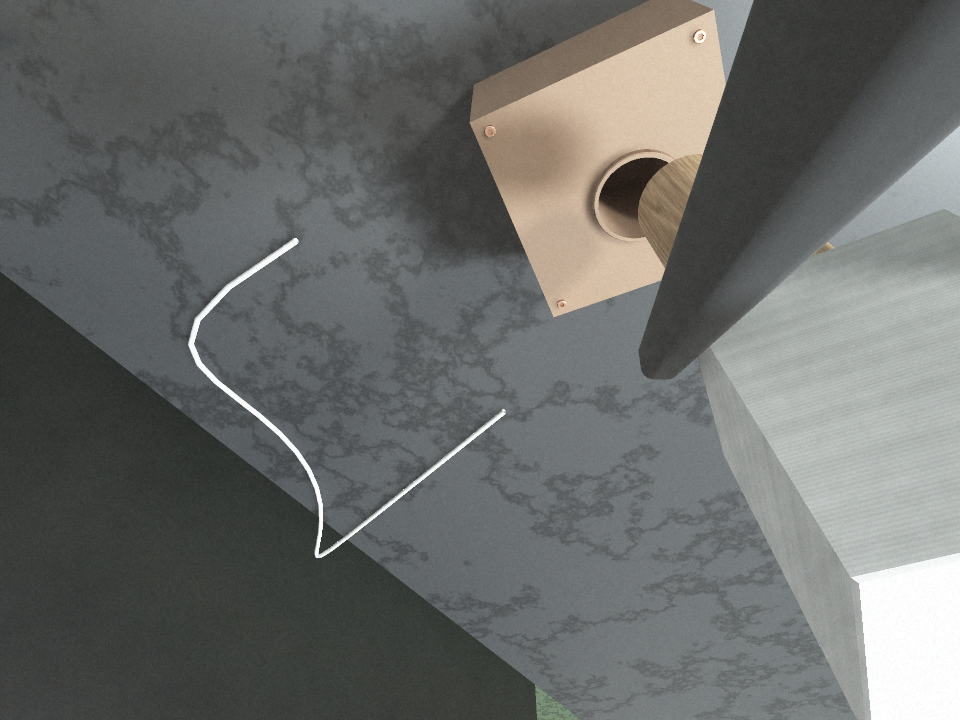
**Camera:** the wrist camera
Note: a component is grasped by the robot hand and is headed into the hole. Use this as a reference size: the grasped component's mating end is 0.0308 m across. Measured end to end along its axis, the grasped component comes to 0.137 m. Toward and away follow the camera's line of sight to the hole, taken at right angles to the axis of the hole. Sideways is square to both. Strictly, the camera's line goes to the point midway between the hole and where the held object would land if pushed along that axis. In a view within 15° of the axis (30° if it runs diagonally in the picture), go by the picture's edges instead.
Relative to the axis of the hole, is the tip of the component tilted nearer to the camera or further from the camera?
Further
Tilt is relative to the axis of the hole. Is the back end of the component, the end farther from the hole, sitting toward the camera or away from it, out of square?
Toward the camera
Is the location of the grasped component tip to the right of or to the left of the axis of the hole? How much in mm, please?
Right, 11.7 mm
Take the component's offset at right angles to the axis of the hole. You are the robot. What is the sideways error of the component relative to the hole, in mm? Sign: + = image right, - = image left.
+11.7 mm
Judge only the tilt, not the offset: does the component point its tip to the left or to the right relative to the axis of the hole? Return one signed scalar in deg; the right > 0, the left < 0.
-2.9
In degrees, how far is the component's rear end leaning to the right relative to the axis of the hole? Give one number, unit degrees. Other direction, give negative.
2.9
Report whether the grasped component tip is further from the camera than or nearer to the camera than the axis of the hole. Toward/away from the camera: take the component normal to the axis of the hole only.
Nearer
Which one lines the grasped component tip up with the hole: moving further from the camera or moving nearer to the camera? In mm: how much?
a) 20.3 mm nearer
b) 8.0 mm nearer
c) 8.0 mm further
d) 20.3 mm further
c
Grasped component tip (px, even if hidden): x=686, y=203
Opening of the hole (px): x=640, y=199
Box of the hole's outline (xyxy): [598, 157, 684, 238]
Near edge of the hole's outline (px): x=620, y=166
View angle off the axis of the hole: 26.5 degrees
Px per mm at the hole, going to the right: 2.9
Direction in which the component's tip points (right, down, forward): [0.00, -0.58, 0.82]
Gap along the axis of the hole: 35.1 mm
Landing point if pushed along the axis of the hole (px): x=659, y=163
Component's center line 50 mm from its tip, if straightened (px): x=743, y=286
